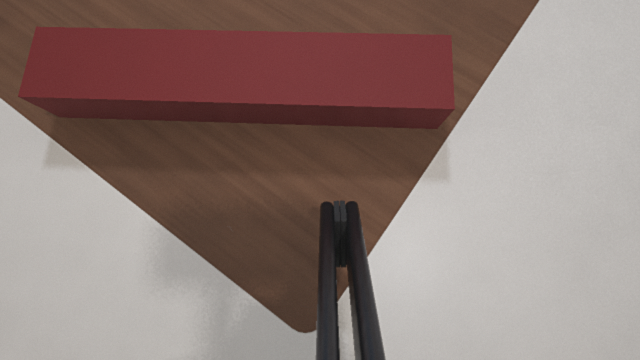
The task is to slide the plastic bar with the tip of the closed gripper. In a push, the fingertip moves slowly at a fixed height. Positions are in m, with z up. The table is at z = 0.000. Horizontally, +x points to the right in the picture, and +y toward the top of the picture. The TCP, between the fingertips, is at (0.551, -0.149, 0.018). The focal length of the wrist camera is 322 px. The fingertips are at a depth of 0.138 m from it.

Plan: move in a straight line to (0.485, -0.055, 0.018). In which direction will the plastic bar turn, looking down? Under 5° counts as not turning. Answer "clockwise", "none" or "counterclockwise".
none

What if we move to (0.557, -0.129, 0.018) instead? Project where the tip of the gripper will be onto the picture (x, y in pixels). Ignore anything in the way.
(350, 177)
